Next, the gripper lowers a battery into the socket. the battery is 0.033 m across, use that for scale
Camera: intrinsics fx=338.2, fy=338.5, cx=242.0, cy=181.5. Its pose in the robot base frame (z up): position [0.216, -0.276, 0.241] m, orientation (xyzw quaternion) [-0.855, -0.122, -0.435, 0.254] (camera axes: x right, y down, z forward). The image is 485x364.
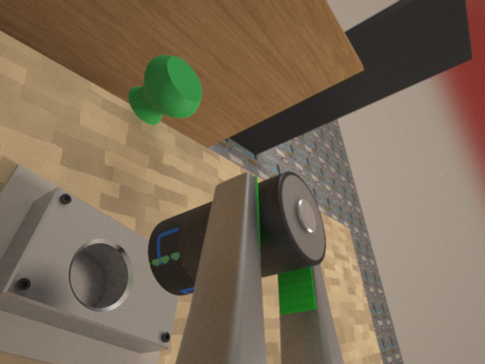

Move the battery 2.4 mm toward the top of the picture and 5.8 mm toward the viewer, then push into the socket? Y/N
No. That move goes the wrong way. Shift the battery 2.4 mm toward the top of the picture and 5.8 mm away from the viewer. Then slide it straight in.
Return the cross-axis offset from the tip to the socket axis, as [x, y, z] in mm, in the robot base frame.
[3.9, 4.9, 0.0]
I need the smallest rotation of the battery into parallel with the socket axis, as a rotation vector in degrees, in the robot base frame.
[0, 0, 0]
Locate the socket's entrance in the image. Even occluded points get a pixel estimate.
(103, 273)
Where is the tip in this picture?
(177, 255)
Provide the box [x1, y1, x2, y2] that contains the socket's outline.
[72, 242, 130, 307]
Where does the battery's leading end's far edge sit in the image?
(201, 248)
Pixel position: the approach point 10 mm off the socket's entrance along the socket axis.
(115, 270)
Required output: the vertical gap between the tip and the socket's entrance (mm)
59.9 mm
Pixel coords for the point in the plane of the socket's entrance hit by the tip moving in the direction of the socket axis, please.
(95, 281)
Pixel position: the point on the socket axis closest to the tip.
(185, 247)
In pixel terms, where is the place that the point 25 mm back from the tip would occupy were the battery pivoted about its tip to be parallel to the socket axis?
(223, 241)
